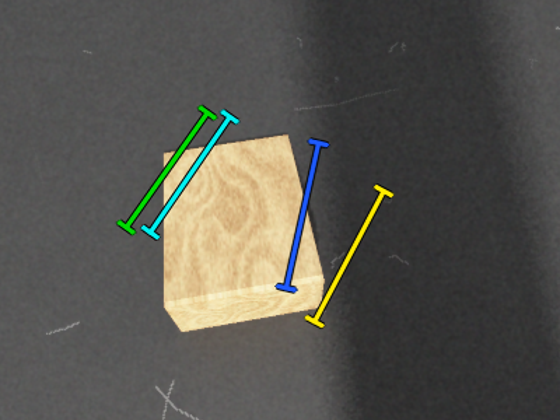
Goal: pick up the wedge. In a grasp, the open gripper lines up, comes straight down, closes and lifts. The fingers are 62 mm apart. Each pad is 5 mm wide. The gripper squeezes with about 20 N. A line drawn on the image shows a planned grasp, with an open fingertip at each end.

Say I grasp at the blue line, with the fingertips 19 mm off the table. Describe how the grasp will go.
A finger hits the wedge on the way in.
